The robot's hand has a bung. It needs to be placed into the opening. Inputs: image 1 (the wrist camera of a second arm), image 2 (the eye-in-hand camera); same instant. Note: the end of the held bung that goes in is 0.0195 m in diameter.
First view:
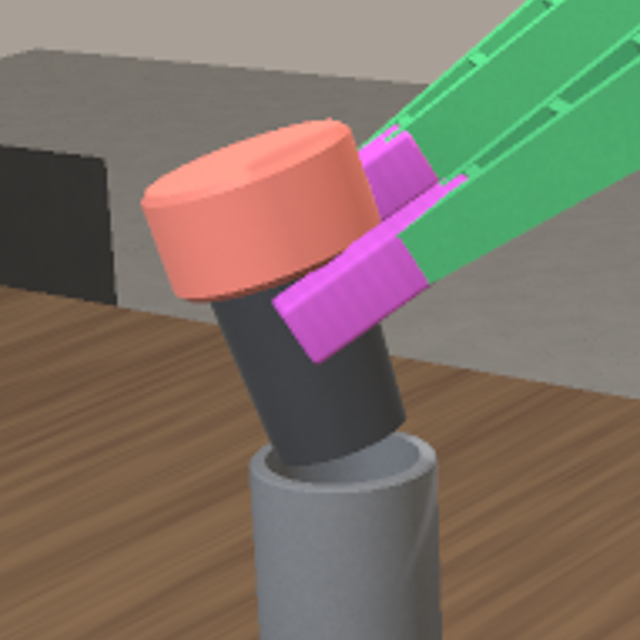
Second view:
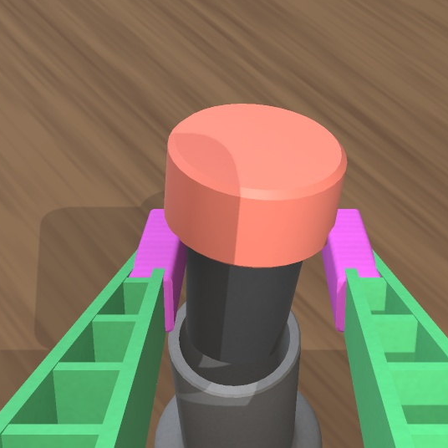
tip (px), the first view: [341, 437]
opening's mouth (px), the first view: [342, 456]
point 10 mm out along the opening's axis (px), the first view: [338, 382]
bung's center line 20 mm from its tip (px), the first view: [289, 291]
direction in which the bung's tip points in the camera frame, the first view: [0.34, 0.90, 0.28]
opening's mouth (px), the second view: [234, 336]
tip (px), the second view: [234, 328]
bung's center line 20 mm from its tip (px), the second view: [246, 238]
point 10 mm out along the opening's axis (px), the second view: [233, 305]
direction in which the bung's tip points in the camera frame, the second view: [-0.11, 0.81, 0.58]
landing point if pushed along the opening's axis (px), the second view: [235, 336]
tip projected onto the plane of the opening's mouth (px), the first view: [342, 456]
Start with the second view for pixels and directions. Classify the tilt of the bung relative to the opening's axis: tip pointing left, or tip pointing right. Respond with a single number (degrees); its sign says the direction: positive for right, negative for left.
-7
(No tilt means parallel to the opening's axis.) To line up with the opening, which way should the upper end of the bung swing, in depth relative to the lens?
Toward the lens
